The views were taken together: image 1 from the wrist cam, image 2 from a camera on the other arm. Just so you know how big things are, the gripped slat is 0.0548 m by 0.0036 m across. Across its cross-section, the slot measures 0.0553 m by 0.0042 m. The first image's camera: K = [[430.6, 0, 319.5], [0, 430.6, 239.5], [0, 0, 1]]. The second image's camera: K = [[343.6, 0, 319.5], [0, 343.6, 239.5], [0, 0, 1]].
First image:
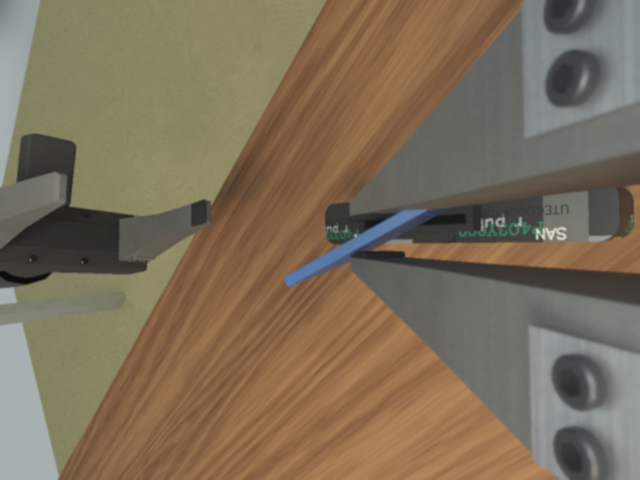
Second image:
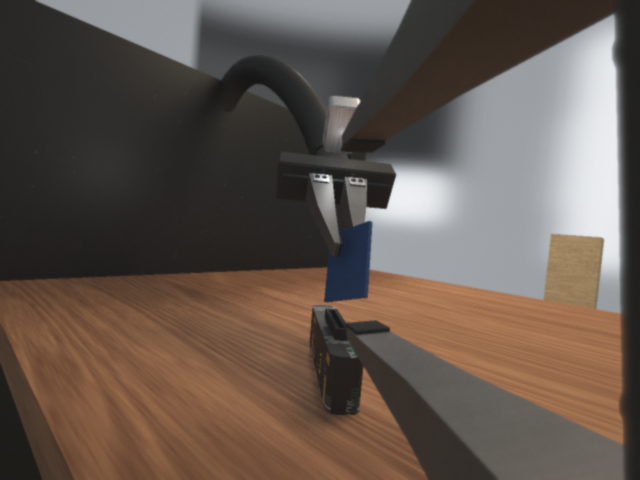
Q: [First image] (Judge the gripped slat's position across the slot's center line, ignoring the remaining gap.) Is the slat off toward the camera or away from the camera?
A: toward the camera
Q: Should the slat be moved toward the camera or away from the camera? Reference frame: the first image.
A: away from the camera
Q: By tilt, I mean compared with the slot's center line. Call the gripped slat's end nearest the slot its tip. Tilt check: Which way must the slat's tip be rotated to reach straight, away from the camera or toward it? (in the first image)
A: The tip must be rotated 20° toward the camera.
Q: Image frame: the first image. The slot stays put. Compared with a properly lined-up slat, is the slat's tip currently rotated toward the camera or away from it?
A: The tip is rotated 20° away from the camera.
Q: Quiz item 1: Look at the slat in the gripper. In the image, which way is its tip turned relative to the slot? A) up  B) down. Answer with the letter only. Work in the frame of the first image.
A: A
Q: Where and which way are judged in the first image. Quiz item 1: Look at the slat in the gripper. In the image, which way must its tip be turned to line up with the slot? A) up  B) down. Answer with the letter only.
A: B
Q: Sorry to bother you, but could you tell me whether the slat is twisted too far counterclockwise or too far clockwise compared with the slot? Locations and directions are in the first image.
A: Counterclockwise
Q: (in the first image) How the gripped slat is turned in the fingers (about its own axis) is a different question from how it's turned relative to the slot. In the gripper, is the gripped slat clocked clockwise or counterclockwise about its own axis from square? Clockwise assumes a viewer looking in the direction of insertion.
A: counterclockwise
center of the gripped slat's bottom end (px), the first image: [396, 232]
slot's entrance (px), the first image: [409, 221]
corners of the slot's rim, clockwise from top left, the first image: [363, 219], [465, 213], [465, 223], [363, 227]
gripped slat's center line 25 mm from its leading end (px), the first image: [382, 236]
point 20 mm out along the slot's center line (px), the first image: [386, 220]
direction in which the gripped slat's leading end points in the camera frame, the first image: [0.38, -0.08, 0.92]
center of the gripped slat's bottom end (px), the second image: [344, 300]
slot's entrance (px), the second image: [336, 317]
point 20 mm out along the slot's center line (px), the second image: [338, 294]
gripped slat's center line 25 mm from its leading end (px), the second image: [346, 271]
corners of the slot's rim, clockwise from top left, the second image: [329, 309], [334, 309], [345, 328], [339, 327]
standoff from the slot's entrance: 15.0 mm
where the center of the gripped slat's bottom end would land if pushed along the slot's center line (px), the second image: [342, 317]
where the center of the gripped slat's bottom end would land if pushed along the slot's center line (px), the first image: [413, 232]
